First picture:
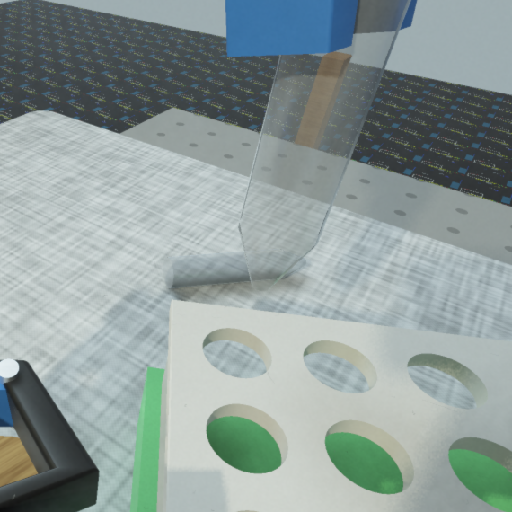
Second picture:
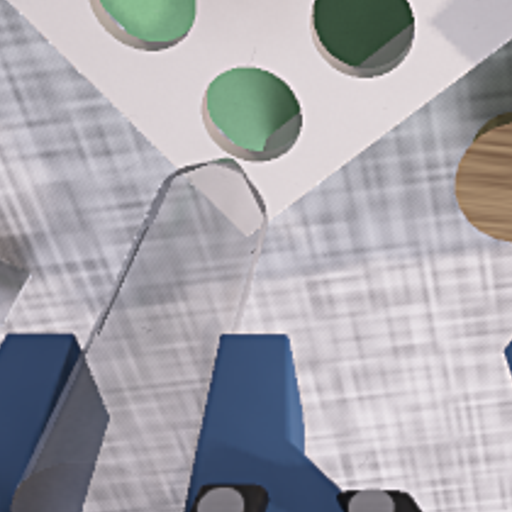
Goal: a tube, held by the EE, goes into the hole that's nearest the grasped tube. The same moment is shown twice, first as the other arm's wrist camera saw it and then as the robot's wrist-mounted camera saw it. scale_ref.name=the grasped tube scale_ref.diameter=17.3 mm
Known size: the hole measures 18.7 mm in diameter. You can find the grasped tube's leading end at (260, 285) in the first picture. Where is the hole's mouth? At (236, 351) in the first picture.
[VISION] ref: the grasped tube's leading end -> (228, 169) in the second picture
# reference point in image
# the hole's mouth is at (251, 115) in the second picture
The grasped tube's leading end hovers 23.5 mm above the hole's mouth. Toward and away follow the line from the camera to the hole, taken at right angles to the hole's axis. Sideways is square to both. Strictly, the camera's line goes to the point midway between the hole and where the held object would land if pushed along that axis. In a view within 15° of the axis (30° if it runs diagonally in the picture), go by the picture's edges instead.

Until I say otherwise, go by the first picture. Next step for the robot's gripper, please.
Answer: It's lined up and straight, so push it straight in.
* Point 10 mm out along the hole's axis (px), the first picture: (245, 325)
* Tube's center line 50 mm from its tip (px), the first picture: (329, 65)
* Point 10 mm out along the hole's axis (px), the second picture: (243, 137)
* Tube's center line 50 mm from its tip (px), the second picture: (163, 346)
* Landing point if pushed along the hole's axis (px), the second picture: (249, 115)
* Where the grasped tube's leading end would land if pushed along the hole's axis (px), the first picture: (237, 351)

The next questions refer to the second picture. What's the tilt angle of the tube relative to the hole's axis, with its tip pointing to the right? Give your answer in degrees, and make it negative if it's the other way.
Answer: -1
